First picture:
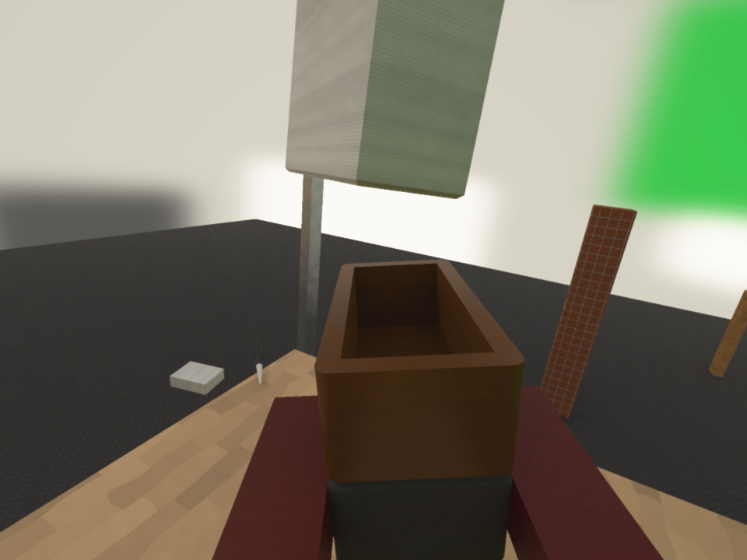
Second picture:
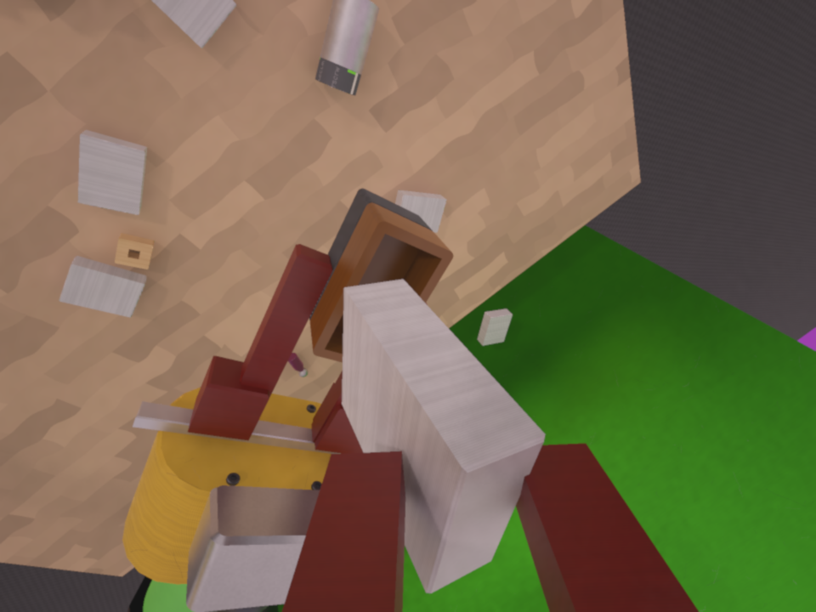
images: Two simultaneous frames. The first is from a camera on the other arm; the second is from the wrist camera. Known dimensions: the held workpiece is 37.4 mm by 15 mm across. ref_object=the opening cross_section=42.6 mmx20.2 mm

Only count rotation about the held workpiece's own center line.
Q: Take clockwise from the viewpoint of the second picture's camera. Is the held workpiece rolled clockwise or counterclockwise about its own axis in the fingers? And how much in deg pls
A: 10.7° clockwise
